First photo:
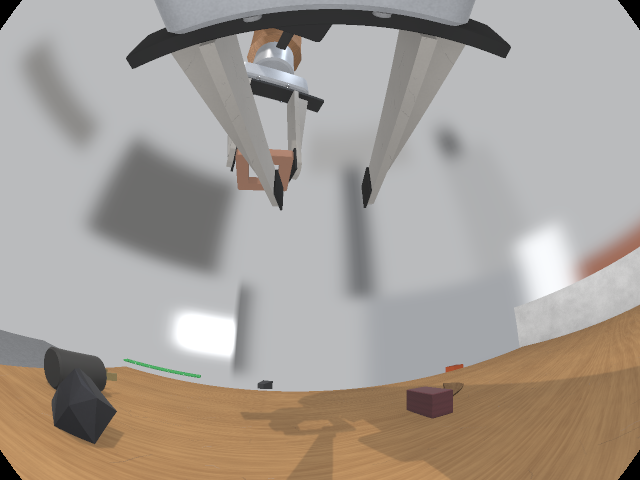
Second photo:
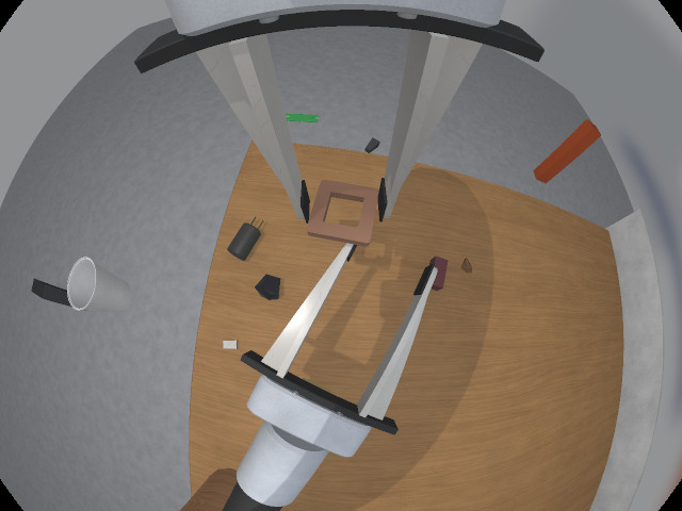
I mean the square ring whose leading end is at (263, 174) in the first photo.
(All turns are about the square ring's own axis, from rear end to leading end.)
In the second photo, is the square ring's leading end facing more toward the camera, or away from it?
Away
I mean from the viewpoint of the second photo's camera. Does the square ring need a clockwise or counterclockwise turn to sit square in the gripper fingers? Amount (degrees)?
13° counterclockwise
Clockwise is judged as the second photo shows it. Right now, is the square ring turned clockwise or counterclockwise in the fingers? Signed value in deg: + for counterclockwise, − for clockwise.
-13
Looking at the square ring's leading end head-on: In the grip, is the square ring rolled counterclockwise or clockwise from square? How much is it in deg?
13° counterclockwise
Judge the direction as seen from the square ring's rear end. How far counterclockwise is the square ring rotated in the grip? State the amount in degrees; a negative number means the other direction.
-13
